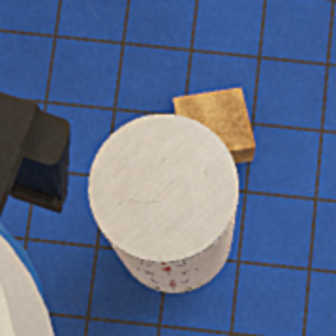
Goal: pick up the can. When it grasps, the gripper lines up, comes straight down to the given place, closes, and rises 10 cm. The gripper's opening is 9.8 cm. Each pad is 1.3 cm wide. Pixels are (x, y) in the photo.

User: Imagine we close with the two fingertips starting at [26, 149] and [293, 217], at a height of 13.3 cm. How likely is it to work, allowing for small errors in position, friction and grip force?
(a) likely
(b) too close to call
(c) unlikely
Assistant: b
